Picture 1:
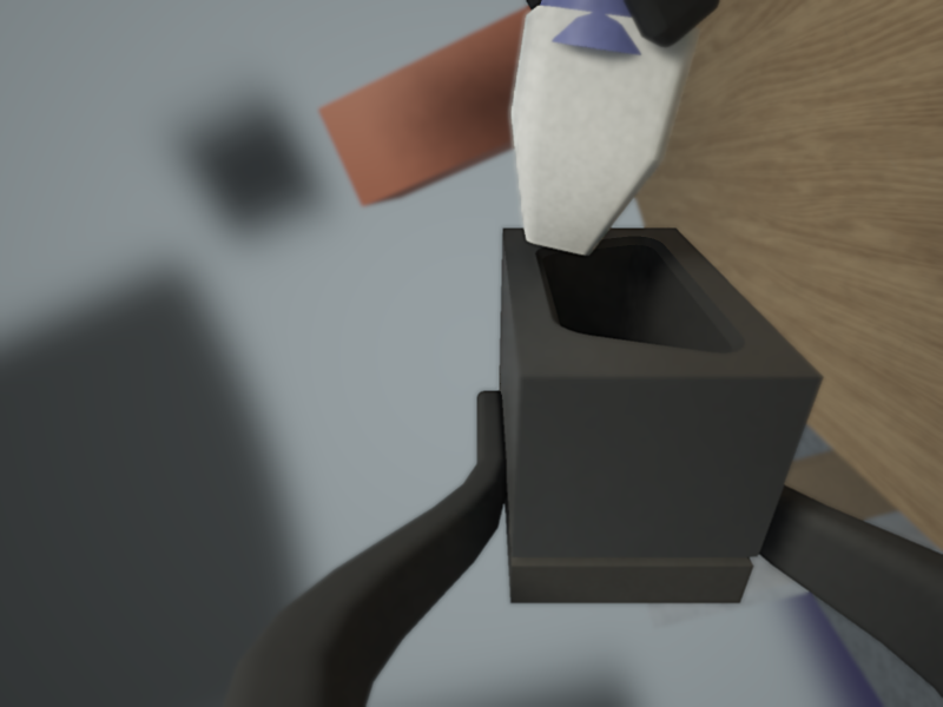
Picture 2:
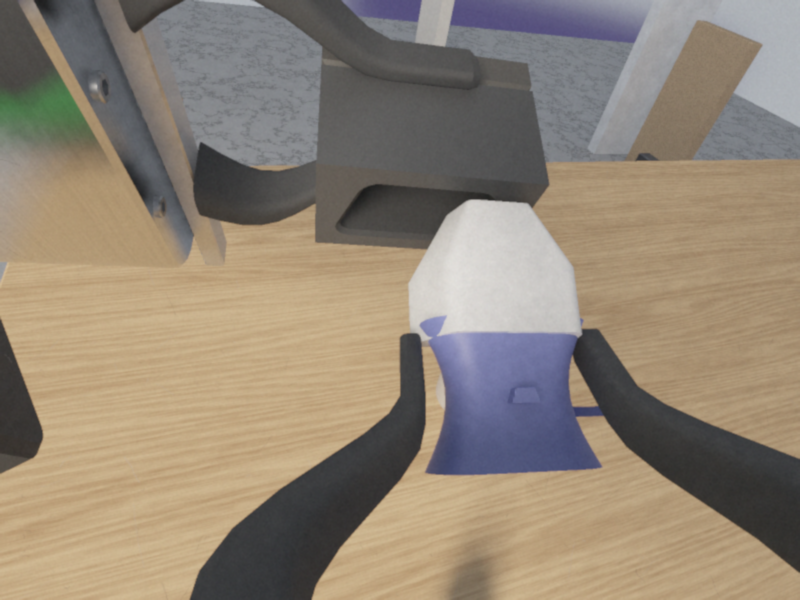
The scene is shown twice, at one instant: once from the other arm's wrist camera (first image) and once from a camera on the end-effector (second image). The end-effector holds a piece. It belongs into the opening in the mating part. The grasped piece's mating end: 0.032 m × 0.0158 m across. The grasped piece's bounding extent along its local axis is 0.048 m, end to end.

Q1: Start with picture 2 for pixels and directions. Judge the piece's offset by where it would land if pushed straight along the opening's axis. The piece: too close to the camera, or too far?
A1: Too close

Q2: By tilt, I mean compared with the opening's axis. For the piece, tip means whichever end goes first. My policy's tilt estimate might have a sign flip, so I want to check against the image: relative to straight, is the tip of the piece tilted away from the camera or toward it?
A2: The tip is tilted toward the camera.

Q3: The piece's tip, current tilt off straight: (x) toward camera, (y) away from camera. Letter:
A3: x

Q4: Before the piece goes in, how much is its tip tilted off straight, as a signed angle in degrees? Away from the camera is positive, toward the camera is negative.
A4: -8°

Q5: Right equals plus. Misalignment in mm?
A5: 14 mm

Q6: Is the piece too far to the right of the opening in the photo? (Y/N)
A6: Y
